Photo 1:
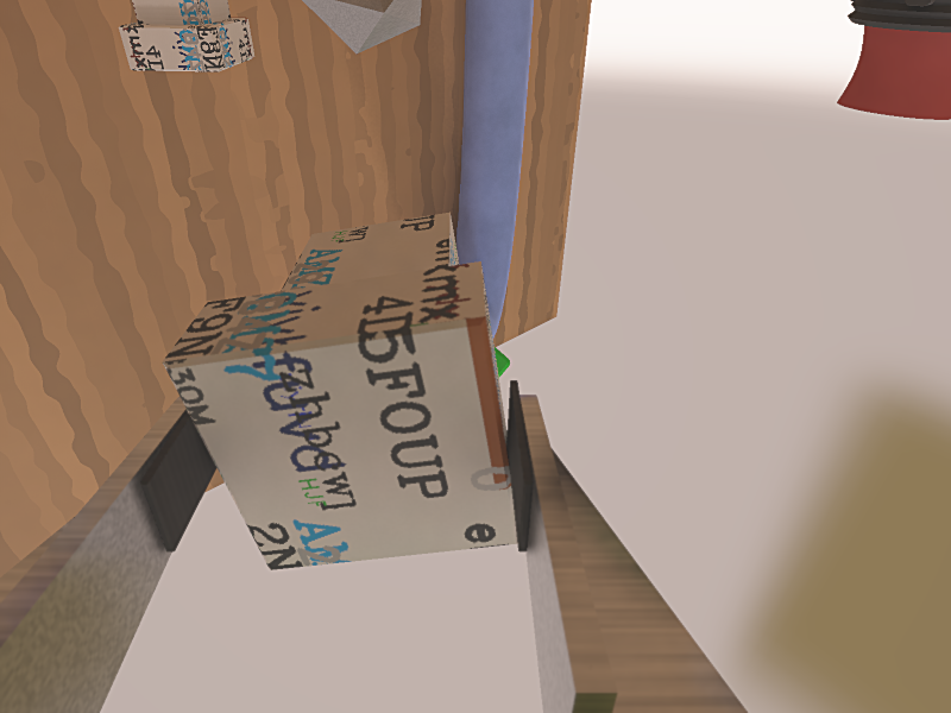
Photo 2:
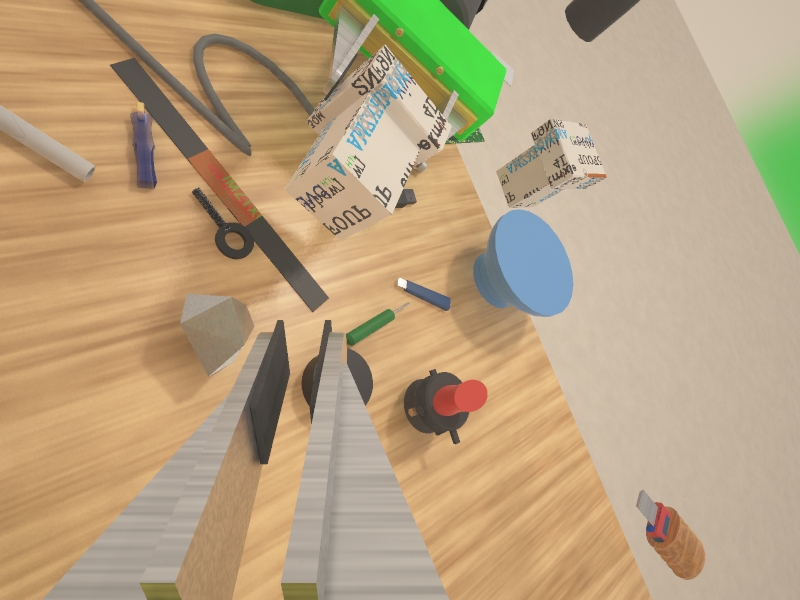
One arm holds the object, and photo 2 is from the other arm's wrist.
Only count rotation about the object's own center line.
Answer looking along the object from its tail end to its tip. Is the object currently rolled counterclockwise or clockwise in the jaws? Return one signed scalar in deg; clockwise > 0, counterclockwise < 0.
-9.2
